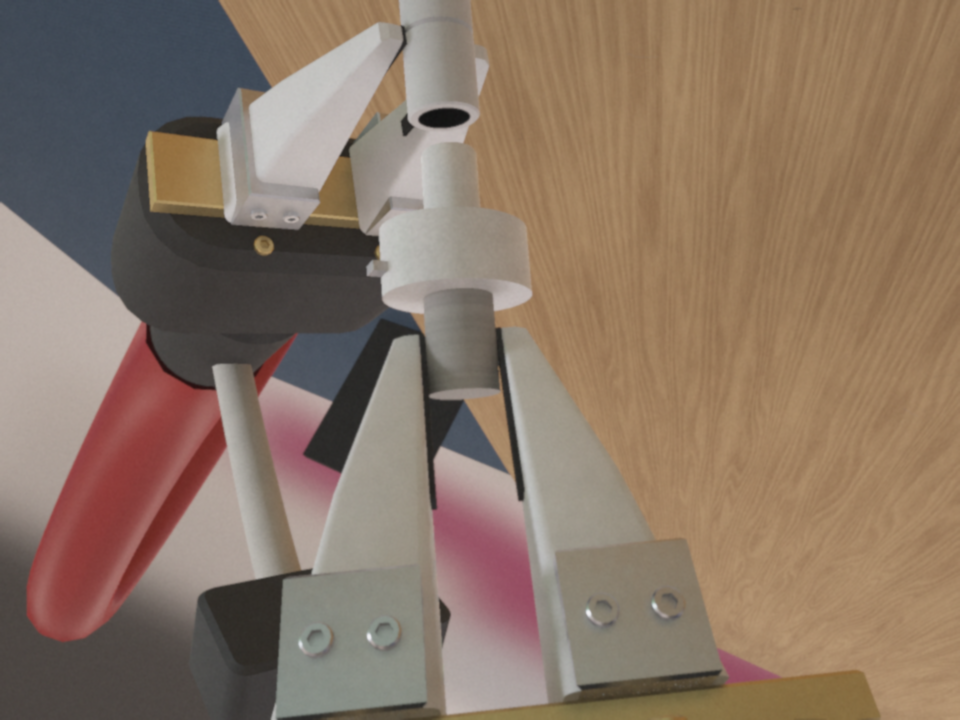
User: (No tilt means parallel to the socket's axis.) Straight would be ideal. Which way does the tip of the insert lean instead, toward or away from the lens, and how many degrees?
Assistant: Away from the lens, 6.5°
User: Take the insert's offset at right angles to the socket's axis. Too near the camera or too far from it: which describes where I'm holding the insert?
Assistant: Too near the camera.
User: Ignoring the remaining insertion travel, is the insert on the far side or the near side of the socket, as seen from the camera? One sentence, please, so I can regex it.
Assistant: It is on the near side.
